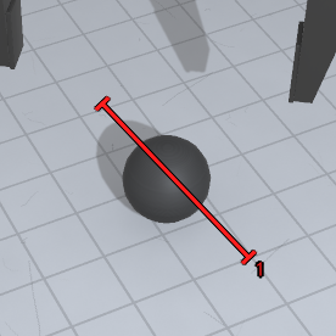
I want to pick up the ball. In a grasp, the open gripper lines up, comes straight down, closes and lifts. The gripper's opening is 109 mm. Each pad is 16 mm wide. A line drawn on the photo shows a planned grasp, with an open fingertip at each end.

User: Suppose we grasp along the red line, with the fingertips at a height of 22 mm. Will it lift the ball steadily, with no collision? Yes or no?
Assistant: Yes
